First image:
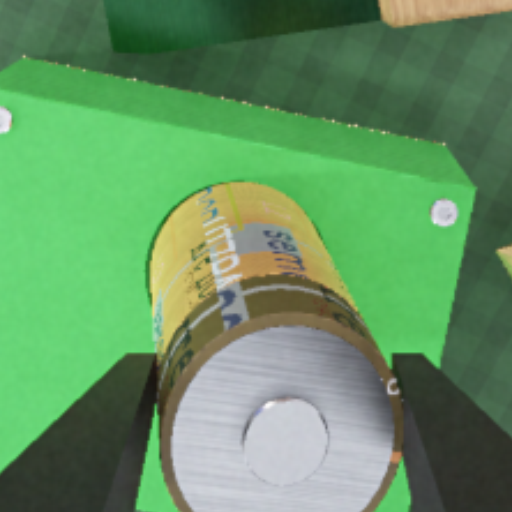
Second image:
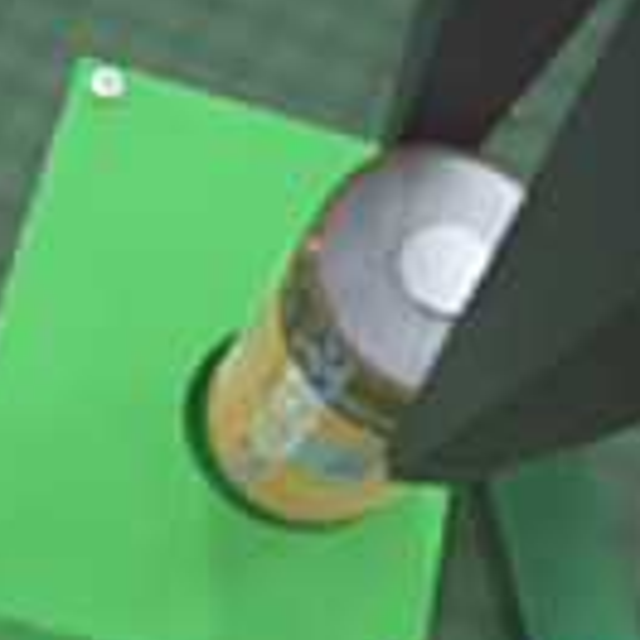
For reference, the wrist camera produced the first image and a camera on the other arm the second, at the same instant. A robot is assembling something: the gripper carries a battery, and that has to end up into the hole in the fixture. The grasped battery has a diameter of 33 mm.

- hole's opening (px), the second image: (296, 423)
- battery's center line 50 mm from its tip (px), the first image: (273, 396)
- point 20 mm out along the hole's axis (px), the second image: (331, 367)
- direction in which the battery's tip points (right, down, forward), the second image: [-0.18, 0.29, 0.94]
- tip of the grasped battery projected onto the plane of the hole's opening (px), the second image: (309, 425)
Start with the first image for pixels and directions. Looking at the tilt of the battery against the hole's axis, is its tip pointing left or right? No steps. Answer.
left
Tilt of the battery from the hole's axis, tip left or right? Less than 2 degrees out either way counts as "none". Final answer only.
left
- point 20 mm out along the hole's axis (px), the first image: (233, 315)
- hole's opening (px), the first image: (237, 273)
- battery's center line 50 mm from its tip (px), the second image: (416, 306)
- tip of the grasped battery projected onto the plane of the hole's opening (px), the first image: (237, 262)
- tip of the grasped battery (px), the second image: (313, 419)
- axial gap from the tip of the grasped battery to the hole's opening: 2 mm
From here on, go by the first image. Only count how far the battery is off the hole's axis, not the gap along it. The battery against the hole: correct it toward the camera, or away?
away
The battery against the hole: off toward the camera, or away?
toward the camera
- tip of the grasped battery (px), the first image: (237, 266)
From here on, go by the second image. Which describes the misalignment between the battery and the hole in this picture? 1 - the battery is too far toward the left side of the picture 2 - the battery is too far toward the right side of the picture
2
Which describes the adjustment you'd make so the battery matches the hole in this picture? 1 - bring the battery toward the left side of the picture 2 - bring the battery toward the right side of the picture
1
